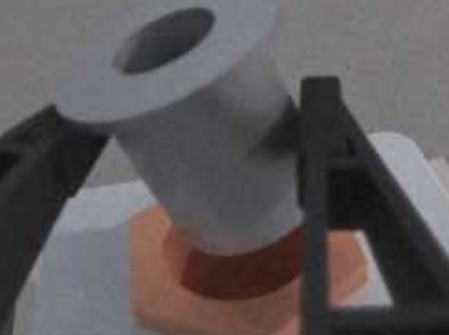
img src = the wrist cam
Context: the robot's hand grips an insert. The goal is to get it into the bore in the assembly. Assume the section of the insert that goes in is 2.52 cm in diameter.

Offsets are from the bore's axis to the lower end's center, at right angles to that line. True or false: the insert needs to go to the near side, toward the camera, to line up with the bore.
True

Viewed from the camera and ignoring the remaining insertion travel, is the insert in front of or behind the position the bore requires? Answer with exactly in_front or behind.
behind

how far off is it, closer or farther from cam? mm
farther, 1 mm

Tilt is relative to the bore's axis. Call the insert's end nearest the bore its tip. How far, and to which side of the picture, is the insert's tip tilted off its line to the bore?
15.0° to the right

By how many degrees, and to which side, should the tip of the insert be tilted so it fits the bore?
15.0° to the left

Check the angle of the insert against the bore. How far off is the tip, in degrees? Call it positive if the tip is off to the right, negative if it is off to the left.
+15.0°

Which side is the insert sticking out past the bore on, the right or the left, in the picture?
right

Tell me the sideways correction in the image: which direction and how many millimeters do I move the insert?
Left, 3 mm
